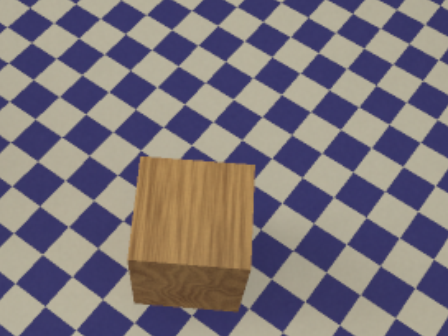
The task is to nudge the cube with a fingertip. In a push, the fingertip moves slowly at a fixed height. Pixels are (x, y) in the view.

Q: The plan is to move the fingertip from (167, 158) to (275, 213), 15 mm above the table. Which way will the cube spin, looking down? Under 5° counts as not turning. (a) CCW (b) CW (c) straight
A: b
